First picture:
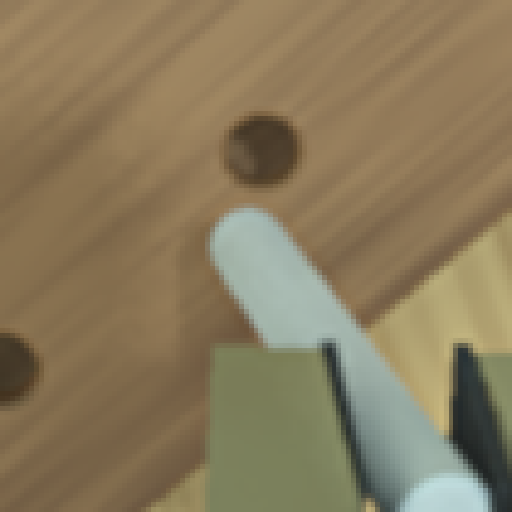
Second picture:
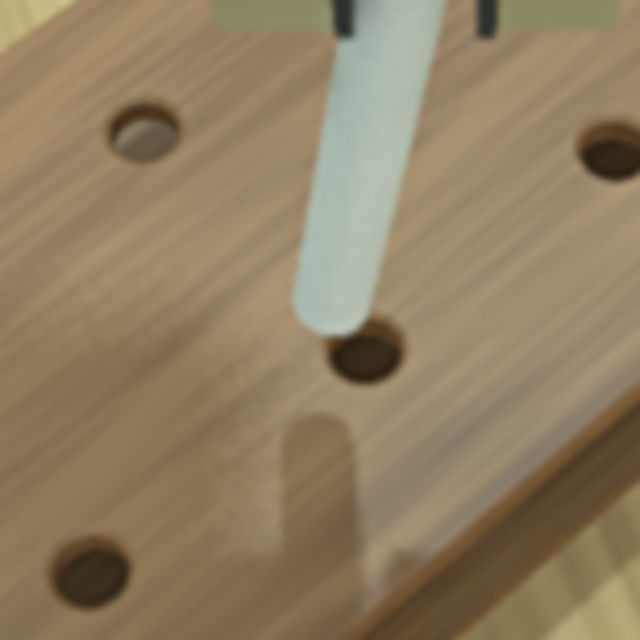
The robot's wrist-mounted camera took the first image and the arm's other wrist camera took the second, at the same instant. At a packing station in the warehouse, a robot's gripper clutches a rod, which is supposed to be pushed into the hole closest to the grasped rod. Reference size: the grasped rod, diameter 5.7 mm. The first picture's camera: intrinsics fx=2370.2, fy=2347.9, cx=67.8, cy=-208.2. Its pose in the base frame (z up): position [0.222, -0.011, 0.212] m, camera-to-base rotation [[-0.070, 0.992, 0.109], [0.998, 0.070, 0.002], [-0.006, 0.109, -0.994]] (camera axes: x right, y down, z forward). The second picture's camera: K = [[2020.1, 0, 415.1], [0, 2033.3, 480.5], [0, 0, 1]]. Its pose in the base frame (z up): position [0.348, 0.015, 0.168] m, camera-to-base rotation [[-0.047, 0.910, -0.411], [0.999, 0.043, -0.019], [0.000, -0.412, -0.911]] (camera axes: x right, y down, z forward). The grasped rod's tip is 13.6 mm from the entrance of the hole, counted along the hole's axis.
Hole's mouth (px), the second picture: (365, 348)
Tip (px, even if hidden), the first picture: (246, 243)
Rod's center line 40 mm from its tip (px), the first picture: (388, 443)
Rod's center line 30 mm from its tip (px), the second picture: (383, 59)
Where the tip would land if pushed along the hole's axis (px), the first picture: (234, 193)
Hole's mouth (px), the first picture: (262, 152)
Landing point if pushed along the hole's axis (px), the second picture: (337, 387)
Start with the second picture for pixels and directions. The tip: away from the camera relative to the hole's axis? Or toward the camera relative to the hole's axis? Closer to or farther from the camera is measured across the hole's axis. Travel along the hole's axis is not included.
Toward
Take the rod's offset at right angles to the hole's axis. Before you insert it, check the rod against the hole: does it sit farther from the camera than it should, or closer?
Closer
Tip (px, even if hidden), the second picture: (331, 303)
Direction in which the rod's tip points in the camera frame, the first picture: [-0.14, -0.11, 0.98]
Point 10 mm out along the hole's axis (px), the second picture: (362, 286)
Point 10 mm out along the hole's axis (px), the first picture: (272, 186)
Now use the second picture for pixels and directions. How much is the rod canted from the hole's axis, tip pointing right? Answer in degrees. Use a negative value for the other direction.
-8.2
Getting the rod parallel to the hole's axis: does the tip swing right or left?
Right
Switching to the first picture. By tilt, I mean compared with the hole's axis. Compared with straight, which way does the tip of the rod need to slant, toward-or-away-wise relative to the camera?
Away from the camera
